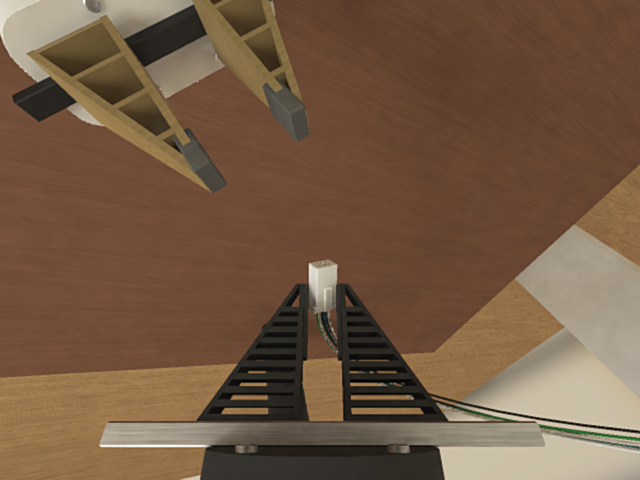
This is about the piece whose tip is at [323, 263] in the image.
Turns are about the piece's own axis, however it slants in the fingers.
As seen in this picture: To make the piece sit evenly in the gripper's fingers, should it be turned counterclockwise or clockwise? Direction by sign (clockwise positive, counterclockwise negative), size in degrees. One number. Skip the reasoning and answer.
+31

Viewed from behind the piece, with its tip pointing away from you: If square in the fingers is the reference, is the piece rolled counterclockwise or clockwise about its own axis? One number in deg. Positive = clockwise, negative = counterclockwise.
+31

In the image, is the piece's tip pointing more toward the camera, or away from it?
Toward
